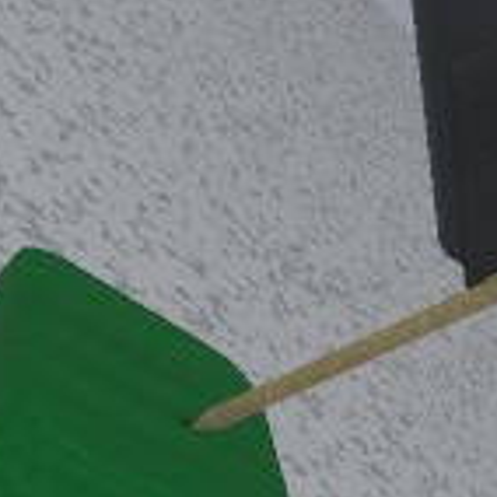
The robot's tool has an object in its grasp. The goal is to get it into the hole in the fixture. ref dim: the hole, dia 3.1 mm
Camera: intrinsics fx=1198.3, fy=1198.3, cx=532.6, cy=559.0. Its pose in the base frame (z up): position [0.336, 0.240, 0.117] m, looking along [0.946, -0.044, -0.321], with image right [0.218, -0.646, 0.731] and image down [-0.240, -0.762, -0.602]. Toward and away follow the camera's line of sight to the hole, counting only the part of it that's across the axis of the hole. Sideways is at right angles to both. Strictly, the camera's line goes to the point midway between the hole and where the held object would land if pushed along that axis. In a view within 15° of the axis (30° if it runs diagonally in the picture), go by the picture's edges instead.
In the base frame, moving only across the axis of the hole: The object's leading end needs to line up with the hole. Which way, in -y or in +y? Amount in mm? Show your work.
Move down in the image ≈ -0.7 mm, along [0.24, -0.97, 0.00]
Move away from the camera ≈ 1.1 mm, along [0.97, 0.24, 0.00]
y: -0.7 × -0.97 + 1.1 × 0.24 = 0.9 mm
=> 0.9 mm +y
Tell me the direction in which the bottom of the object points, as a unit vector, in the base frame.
[0.16, 0.31, -0.93]
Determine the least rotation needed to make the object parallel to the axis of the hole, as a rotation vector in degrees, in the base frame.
[-18, 10, 0]
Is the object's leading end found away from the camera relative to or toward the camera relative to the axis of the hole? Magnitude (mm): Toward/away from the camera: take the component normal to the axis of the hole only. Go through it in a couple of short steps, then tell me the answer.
Bottom at (192, 429), hole at (188, 424)
Gap along the axis ≈ 0.5 mm
Pushed straight in, it lands at (189, 431)
Its miss has a component of 4.1 px toward the camera
Scale that way ≈ 3.79 px/mm
Offset = 4.1 / 3.79 = 1.1 mm
=> 1.1 mm toward
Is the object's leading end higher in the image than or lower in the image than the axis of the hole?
Lower
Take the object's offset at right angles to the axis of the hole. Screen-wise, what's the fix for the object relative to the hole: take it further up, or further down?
Take it further up on the screen.
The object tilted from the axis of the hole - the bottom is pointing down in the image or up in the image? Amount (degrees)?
15° up
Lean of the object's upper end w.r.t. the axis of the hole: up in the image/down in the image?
Down
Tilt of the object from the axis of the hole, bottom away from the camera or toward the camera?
Away
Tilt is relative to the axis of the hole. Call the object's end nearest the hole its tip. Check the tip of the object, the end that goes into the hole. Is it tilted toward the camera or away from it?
Away from it
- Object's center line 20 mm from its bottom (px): (323, 369)
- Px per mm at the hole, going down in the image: 8.8
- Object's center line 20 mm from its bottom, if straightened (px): (306, 315)
